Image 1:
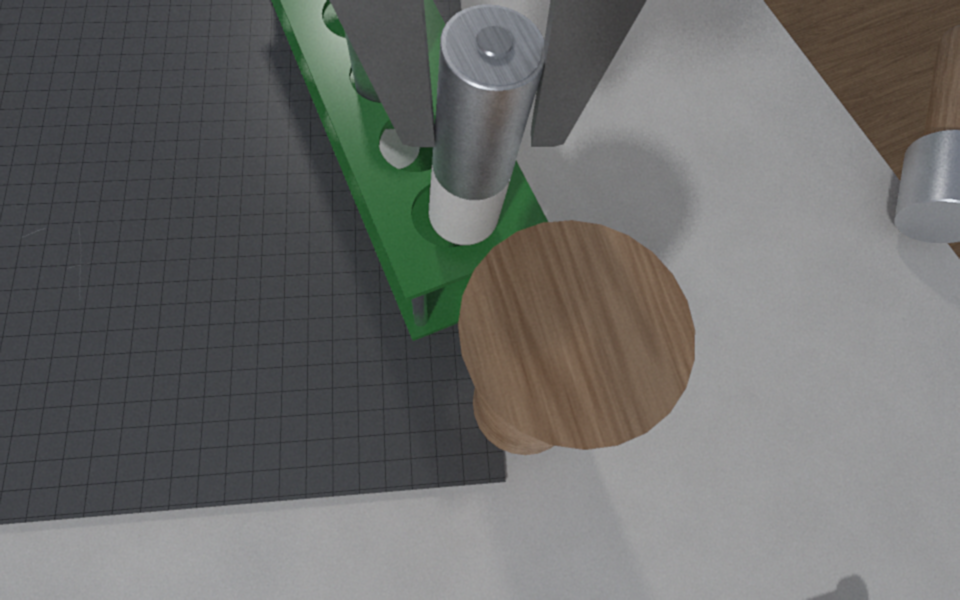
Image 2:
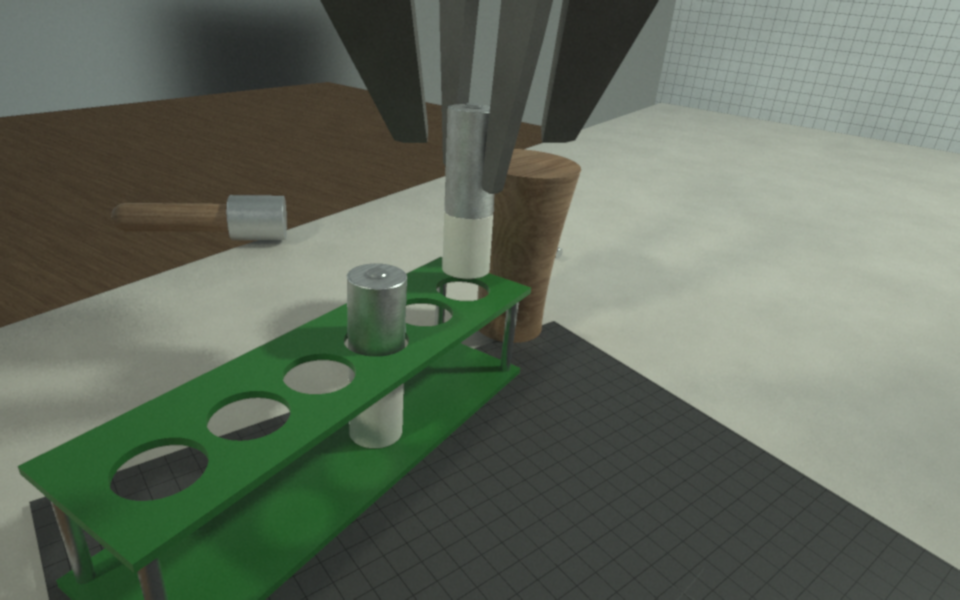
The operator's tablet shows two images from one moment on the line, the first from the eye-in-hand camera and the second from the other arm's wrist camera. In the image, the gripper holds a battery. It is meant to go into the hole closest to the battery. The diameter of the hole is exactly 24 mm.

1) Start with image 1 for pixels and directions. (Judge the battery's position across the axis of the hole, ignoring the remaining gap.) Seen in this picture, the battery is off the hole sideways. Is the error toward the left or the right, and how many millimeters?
Toward the right, 4.5 mm
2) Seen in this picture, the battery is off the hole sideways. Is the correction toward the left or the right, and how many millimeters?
Toward the left, 4.5 mm
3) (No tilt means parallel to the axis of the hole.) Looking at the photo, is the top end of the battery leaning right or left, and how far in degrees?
Right, 3°
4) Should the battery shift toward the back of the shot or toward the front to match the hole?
Toward the back
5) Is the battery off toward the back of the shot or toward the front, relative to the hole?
Toward the front
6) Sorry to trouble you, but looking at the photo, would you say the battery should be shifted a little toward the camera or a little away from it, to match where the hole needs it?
away
